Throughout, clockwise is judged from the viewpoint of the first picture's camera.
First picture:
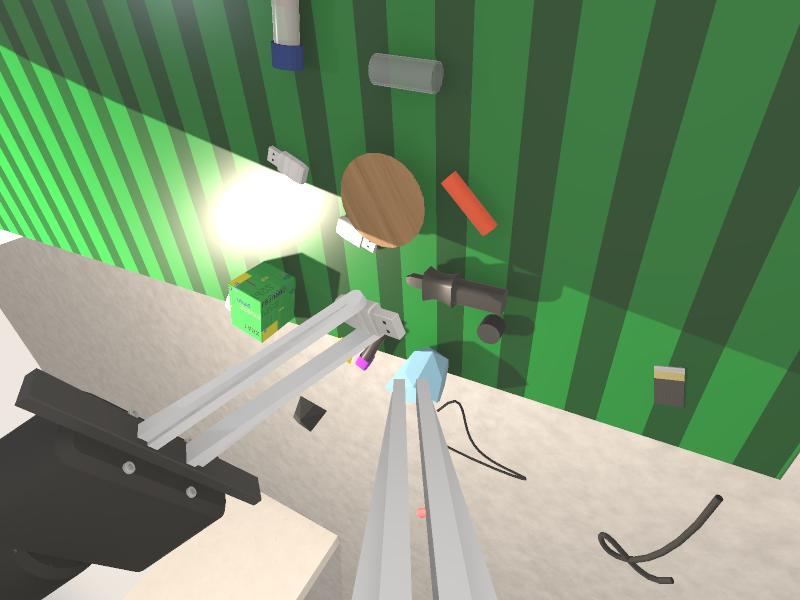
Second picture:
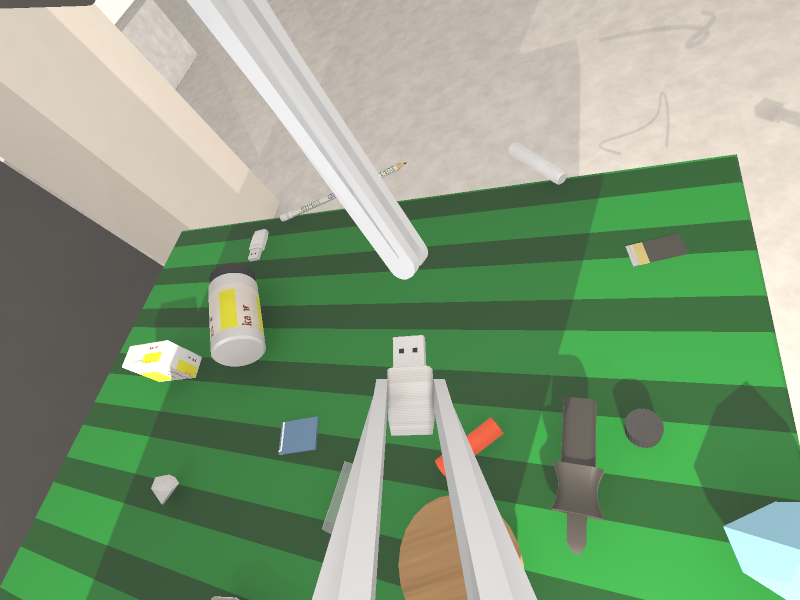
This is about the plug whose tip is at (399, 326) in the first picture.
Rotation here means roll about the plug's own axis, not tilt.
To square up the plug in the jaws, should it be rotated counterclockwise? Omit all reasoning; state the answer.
Yes
